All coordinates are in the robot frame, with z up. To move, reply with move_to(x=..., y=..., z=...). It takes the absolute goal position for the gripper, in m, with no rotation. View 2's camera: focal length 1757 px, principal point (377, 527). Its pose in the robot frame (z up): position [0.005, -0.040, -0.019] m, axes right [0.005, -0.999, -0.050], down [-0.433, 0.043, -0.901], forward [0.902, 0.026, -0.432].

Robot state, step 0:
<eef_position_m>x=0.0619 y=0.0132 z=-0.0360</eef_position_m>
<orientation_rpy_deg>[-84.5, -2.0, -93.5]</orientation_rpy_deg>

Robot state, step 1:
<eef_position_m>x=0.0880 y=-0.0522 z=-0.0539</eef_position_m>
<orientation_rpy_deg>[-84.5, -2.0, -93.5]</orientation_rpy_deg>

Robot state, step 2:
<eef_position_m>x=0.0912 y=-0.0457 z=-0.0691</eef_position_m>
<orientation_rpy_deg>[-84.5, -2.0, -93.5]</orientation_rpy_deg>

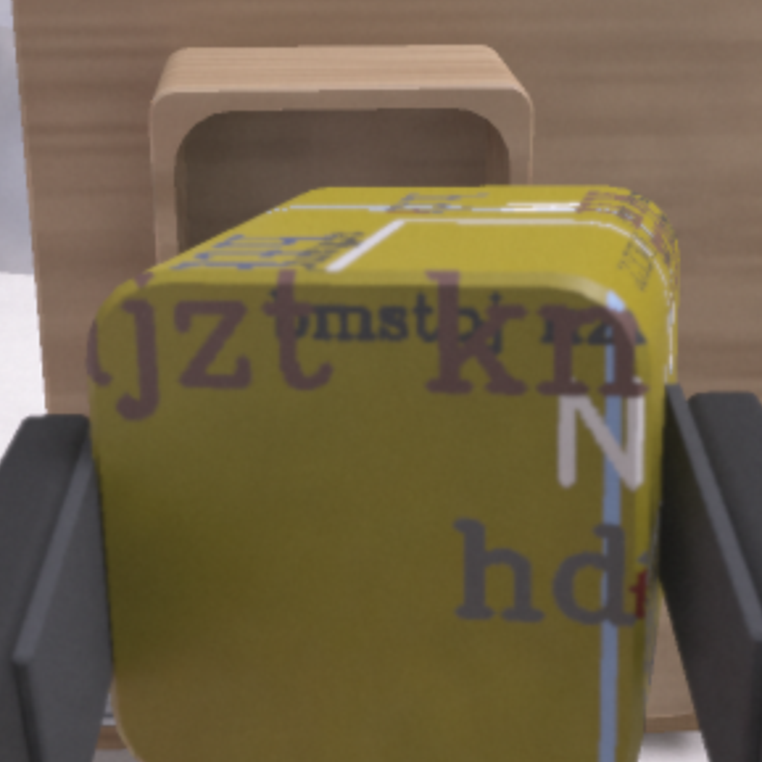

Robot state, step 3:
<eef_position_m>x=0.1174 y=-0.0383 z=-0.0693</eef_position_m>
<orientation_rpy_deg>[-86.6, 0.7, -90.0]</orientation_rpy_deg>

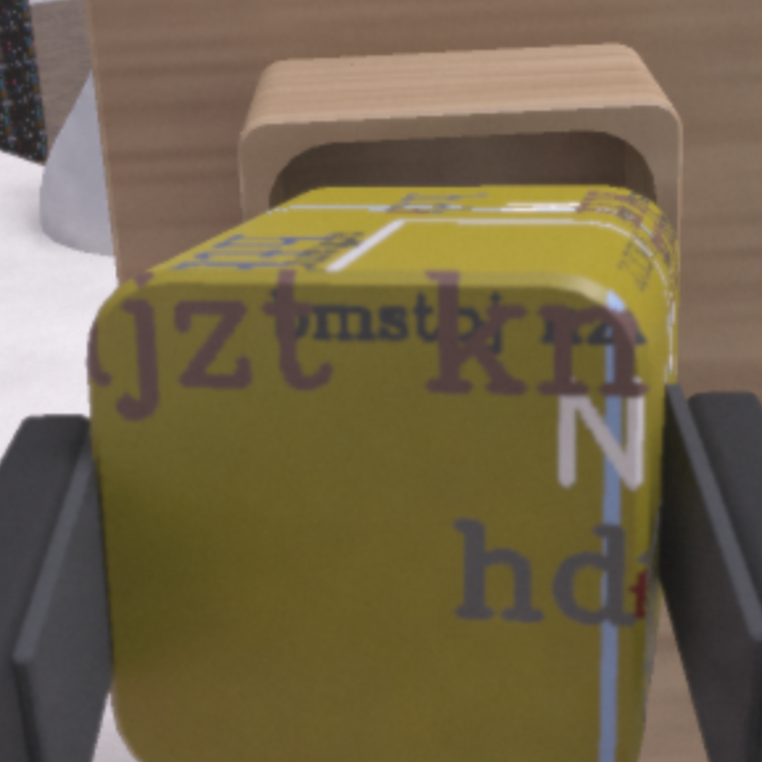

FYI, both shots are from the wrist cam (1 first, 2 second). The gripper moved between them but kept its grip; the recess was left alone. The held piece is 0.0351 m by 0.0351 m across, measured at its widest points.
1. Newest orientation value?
[-86.6, 0.7, -90.0]
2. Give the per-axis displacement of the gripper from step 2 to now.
x=0.0262 y=0.0074 z=-0.0002
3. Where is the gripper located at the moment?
x=0.1174 y=-0.0383 z=-0.0693
